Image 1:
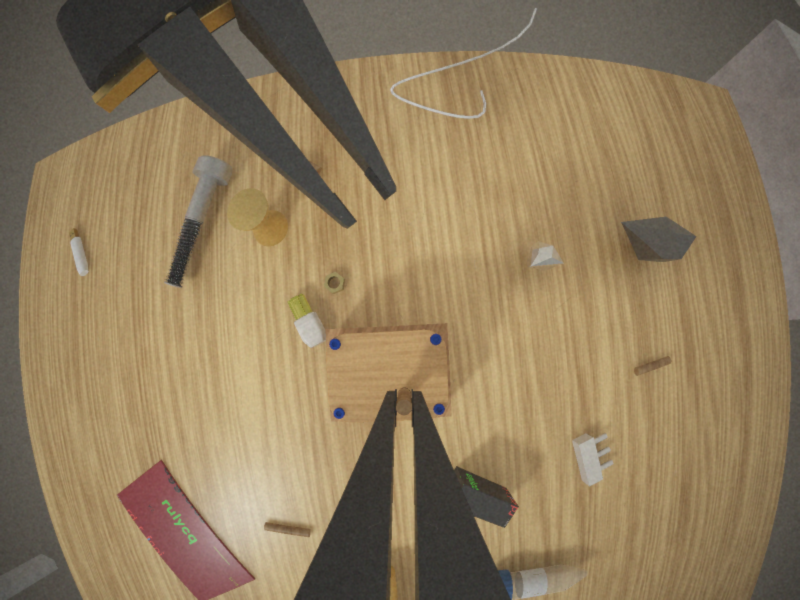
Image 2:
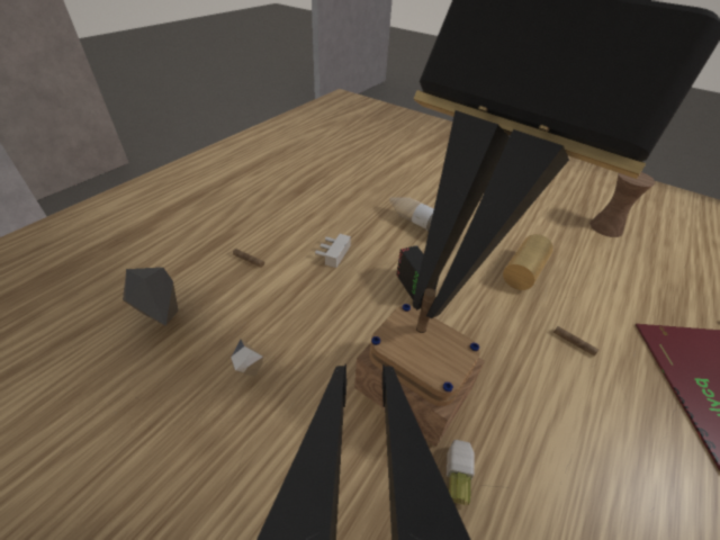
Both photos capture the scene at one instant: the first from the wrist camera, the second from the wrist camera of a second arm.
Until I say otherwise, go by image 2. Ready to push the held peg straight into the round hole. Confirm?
Yes. It's lined up and straight, so guide it straight in.
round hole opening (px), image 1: (404,394)
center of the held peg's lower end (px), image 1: (404,394)
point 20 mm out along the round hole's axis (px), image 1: (404,400)
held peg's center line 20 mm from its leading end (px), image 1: (404,401)
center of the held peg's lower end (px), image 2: (421,327)
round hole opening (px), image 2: (421,328)
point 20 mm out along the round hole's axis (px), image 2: (426,309)
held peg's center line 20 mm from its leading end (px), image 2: (426,308)
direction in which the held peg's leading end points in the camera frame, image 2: [-0.04, 0.72, 0.69]
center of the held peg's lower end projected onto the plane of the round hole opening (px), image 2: (421,328)
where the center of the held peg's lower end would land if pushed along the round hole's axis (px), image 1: (404,394)
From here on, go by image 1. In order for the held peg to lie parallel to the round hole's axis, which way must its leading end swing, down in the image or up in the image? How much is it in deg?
0°
